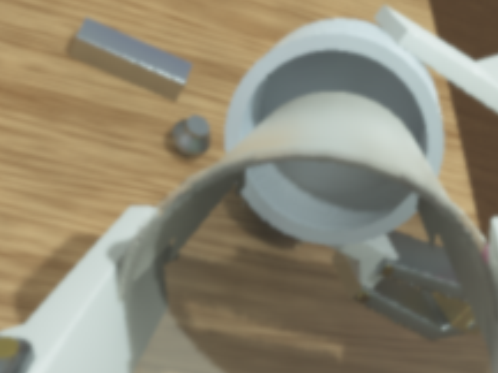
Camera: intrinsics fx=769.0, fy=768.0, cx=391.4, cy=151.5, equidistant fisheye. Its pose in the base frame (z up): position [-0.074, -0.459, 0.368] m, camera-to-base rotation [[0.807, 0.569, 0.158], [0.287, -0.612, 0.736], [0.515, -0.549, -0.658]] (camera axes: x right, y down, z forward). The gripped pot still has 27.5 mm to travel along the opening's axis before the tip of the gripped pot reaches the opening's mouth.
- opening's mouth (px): (333, 143)
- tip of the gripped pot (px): (332, 180)
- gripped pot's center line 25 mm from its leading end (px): (327, 215)
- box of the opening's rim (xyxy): [240, 49, 427, 230]
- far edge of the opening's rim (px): (309, 227)
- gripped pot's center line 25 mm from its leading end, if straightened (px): (323, 214)
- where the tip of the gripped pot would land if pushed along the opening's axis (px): (340, 151)
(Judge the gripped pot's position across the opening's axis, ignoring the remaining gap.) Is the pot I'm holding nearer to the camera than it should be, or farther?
It's farther than it should be.
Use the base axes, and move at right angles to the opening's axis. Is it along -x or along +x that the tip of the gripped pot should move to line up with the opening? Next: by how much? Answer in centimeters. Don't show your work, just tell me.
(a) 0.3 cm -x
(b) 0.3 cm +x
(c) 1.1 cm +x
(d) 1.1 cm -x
a
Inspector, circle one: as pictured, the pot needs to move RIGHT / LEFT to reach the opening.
Left
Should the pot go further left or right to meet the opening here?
left
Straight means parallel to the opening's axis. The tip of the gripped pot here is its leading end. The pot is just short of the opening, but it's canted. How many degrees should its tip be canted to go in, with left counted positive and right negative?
-2°
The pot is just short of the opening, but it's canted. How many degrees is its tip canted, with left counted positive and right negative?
+2°
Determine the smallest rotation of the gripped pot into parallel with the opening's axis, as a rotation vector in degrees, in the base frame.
[1, -1, -2]
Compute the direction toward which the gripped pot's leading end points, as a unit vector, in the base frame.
[-0.03, 0.87, -0.49]
